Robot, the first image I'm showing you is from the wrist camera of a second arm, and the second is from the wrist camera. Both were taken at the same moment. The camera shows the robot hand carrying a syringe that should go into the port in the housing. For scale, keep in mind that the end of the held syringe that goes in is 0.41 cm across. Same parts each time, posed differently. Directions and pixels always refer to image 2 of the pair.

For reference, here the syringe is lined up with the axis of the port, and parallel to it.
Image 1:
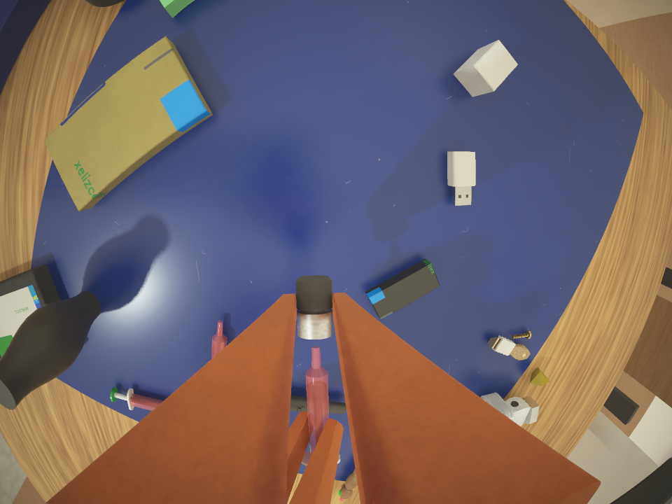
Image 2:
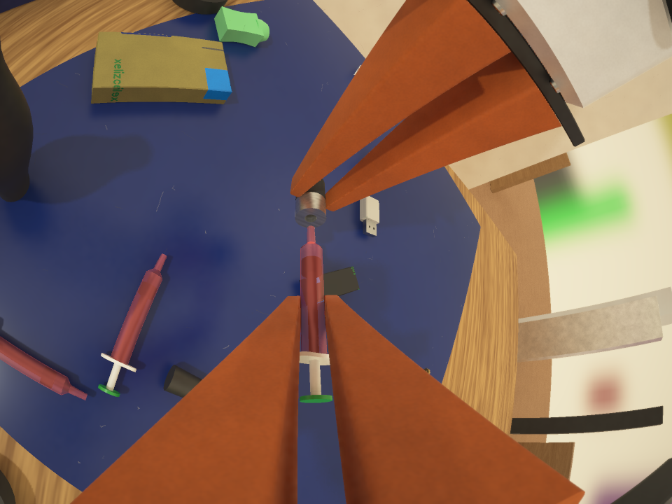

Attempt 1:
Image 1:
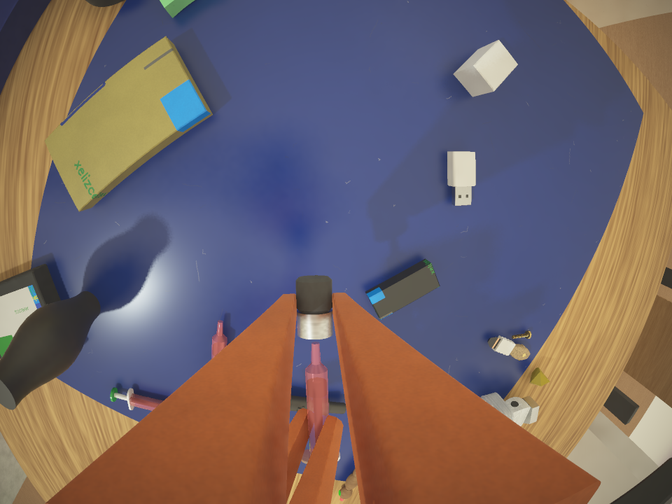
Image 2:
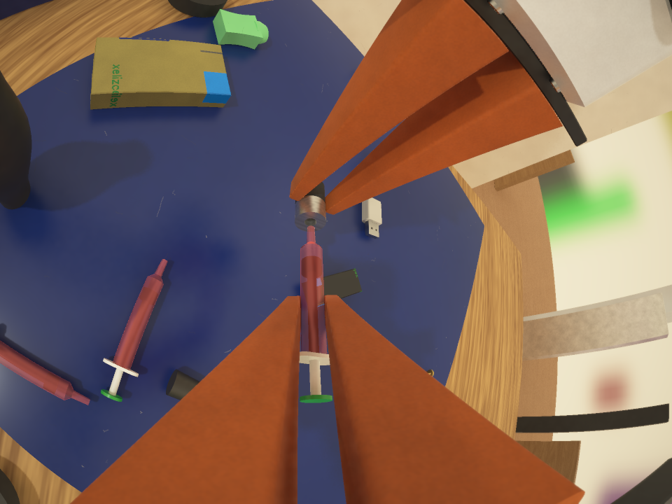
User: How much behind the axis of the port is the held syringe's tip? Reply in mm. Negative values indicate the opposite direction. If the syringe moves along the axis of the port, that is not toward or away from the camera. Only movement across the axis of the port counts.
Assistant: 0
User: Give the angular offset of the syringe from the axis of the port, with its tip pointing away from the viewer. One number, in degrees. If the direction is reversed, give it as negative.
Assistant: 0.0
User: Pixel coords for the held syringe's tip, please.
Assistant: (310, 227)
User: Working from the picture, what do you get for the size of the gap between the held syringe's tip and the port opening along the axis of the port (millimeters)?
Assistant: 4

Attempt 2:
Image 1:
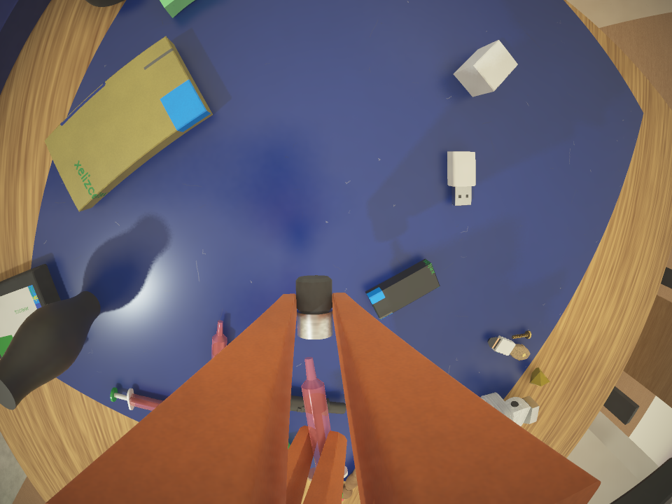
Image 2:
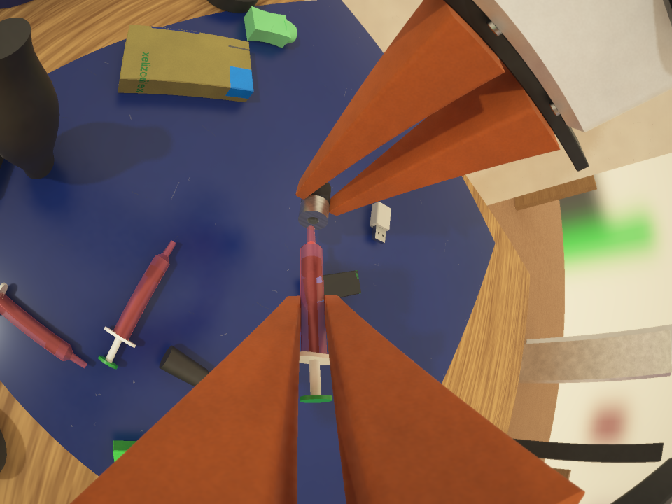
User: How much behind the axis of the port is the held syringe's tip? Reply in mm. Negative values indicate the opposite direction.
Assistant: -5
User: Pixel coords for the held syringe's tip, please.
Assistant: (310, 227)
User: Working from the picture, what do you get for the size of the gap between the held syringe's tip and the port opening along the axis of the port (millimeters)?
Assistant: 9
